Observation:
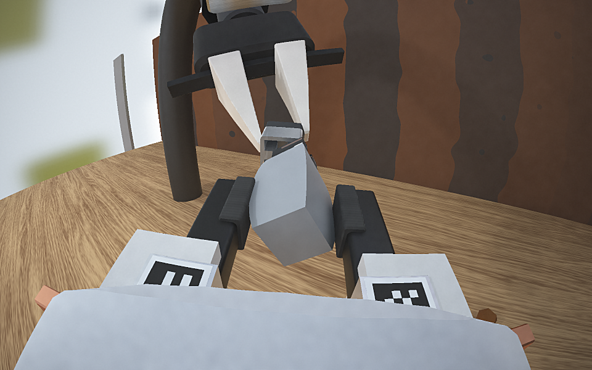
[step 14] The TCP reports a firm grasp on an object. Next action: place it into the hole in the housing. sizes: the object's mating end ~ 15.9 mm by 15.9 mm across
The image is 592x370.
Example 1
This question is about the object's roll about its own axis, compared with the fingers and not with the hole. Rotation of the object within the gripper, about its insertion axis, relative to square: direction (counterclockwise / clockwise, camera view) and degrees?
counterclockwise, 31°

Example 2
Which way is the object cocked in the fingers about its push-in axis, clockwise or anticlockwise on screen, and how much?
anticlockwise, 31°

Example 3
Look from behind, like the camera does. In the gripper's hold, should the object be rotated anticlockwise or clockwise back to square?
It should be rotated clockwise by 31 degrees.

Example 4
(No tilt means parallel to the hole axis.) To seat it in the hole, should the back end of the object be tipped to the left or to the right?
left

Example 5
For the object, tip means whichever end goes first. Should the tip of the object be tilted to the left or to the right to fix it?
The tip should be tilted to the right.

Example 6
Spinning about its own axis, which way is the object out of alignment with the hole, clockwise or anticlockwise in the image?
It's out anticlockwise.

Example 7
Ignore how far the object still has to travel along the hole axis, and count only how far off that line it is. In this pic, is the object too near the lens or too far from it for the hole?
Too near

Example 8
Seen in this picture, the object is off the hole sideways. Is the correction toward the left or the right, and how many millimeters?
Toward the left, 7.1 mm

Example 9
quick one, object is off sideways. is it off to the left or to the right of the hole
to the right
